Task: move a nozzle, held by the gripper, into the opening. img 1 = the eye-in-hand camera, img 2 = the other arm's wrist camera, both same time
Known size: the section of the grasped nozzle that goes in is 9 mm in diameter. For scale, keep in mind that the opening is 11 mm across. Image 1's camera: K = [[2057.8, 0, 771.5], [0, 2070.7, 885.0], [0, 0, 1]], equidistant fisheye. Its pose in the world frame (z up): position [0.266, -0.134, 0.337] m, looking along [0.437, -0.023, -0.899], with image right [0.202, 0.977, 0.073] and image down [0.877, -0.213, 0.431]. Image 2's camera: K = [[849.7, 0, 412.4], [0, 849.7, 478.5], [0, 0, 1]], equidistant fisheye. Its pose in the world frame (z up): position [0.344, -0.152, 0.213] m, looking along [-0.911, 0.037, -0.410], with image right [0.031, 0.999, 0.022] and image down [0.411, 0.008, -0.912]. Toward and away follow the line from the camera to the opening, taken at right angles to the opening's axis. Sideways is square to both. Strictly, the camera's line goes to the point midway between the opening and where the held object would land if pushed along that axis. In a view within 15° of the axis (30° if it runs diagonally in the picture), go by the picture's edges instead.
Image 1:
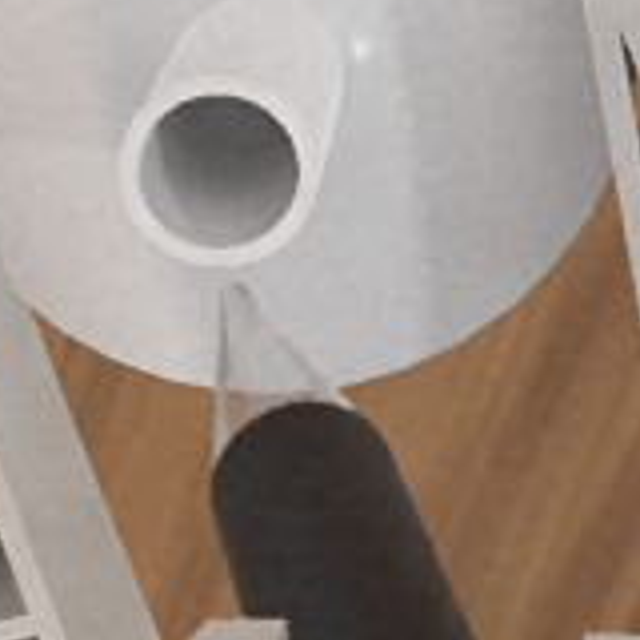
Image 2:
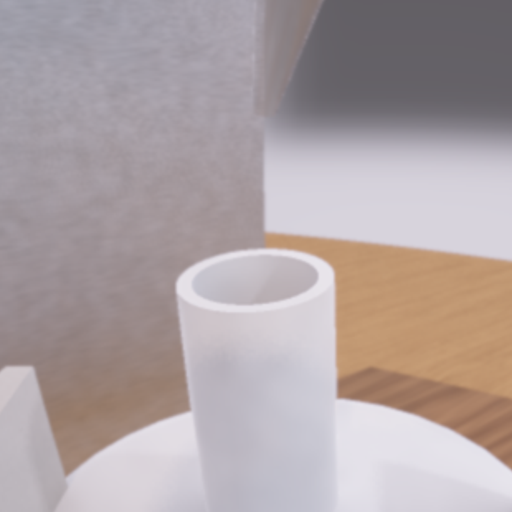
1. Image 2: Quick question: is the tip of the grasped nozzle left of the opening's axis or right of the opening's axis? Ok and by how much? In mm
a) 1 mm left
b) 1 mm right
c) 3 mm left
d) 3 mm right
b
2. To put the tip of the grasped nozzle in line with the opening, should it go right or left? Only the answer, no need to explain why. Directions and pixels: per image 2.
Left
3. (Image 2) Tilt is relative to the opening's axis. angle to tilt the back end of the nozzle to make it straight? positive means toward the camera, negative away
-10°
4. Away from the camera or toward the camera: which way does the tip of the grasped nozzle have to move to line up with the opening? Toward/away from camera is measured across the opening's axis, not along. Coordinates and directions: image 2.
Away
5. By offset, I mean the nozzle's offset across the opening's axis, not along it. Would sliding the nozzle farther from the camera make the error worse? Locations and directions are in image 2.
No
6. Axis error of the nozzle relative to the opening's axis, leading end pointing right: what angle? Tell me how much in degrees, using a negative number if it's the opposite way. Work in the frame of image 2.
-12
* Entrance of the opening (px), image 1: (218, 172)
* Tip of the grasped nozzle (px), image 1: (232, 294)
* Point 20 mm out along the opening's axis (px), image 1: (175, 279)
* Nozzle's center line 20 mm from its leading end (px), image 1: (290, 452)
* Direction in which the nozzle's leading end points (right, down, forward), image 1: [-0.36, -0.64, 0.67]
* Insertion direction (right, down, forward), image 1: [-0.12, -0.61, 0.78]
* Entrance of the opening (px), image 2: (255, 278)
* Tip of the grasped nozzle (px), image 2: (263, 112)
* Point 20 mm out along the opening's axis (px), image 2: (244, 45)
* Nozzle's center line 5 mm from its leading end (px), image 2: (276, 51)
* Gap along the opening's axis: 15 mm
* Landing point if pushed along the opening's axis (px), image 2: (271, 294)
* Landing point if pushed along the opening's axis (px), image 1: (259, 212)
